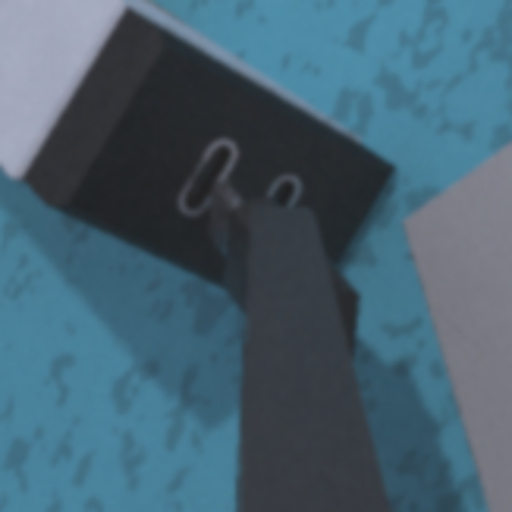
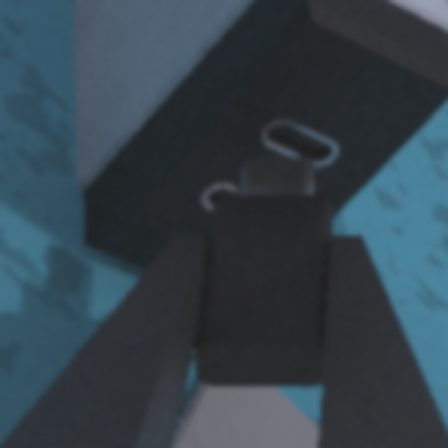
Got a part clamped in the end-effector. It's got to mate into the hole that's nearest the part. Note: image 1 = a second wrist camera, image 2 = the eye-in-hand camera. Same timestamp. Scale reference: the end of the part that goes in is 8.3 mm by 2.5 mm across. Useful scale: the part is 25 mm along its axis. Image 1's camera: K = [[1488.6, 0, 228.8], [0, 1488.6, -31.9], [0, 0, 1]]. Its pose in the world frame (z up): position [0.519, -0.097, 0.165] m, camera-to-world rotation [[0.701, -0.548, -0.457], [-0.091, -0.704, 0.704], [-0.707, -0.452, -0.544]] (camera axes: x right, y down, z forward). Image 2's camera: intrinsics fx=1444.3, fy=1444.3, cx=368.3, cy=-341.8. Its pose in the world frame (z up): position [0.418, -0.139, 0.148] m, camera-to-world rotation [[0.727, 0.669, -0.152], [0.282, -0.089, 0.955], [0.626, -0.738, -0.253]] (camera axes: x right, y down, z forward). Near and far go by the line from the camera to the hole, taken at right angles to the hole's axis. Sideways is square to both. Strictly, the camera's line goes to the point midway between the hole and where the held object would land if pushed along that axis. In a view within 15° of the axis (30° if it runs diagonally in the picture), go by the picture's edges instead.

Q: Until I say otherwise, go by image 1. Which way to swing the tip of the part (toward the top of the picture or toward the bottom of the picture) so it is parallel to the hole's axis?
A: Down
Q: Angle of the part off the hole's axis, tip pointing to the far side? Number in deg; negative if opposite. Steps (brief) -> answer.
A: Tip at (218,208)
10 mm back along its center line: (261,259)
If it were straight, that would be at (261,244)
The difference has a component of 9.9 px to the far side
At about 6.96 px/mm, that's 9.9 / 6.96 = 1.4 mm
Its back end leans asin(1.4 / 10) = 8° that way, so its tip points to the near side
Answer: -8
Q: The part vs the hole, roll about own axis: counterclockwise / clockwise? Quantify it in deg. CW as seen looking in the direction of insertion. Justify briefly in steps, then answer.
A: Across its tip, its midline runs from (209,211) to (228,206)
Matched to the hole, that would run from (211,205) to (225,212)
So it's rolled about 40° counterclockwise
Answer: 40° counterclockwise
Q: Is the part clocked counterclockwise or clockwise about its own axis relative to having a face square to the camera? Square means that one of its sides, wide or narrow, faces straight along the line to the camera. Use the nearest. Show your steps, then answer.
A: Across its tip, its midline runs from (209,211) to (228,206)
Square to the camera, that would run from (210,216) to (226,201)
So it's rolled about 33° clockwise
Answer: Clockwise
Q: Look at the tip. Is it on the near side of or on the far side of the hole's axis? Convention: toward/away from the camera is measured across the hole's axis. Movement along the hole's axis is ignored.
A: Far side
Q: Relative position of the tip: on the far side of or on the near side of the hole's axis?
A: Far side
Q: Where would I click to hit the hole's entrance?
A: (207,177)
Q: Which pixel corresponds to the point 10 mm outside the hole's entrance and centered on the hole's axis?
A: (249,211)
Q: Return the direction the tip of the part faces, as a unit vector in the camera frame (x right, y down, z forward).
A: [-0.48, -0.43, 0.76]
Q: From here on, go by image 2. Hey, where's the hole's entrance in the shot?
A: (300,143)
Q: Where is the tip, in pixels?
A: (276,163)
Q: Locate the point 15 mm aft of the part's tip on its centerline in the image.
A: (268,277)
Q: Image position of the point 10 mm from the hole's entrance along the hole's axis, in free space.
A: (313,213)
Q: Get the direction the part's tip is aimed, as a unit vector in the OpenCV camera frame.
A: [0.00, -0.47, 0.88]
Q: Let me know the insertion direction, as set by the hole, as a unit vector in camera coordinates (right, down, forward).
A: [-0.19, -0.46, 0.87]
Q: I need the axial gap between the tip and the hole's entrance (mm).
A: 2.5
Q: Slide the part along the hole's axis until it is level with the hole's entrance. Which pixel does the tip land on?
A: (274,146)
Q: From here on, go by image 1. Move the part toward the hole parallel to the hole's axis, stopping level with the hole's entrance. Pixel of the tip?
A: (208,200)
